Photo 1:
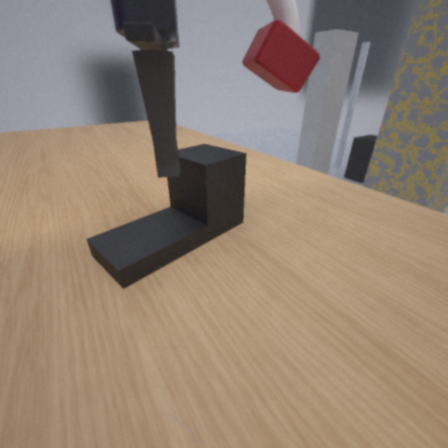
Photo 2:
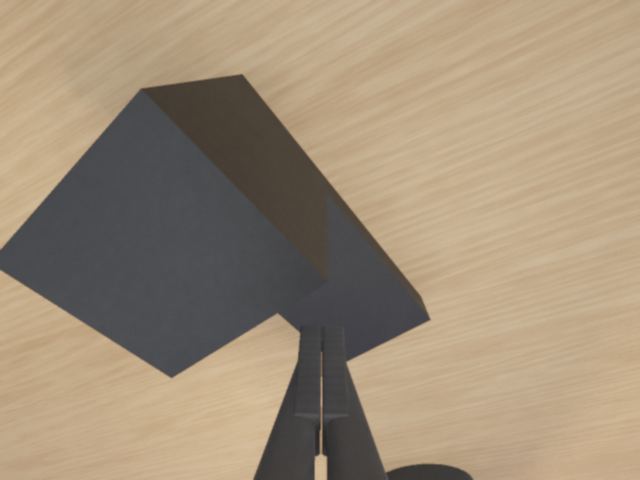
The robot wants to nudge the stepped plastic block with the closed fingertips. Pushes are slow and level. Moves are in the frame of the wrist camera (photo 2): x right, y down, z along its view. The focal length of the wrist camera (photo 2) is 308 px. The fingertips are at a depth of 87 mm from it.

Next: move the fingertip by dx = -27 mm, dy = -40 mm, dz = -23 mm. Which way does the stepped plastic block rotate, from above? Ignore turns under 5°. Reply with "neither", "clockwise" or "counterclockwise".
counterclockwise

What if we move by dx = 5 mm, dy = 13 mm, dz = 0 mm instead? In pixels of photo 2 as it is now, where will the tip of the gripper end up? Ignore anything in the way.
(338, 390)

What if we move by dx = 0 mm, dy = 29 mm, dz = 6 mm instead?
(321, 433)

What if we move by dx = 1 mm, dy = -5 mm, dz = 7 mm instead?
(326, 320)

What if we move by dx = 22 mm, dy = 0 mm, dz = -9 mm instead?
(409, 357)
